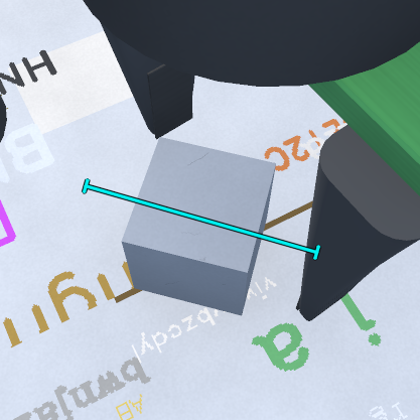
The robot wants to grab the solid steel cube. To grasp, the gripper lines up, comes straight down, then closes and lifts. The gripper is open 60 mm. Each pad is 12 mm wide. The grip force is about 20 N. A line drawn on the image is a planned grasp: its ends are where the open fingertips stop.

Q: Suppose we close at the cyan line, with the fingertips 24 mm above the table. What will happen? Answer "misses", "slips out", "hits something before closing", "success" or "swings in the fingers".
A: success
